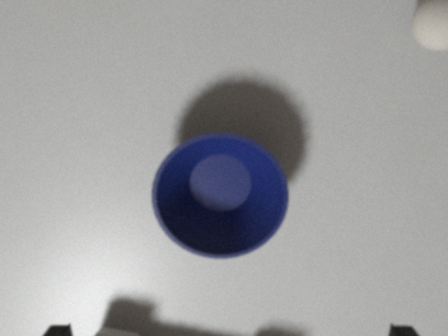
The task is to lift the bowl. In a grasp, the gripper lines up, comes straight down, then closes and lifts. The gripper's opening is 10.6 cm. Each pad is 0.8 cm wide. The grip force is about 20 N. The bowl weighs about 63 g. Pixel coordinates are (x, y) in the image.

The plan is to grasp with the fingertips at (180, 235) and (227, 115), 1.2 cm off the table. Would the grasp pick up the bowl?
Yes.
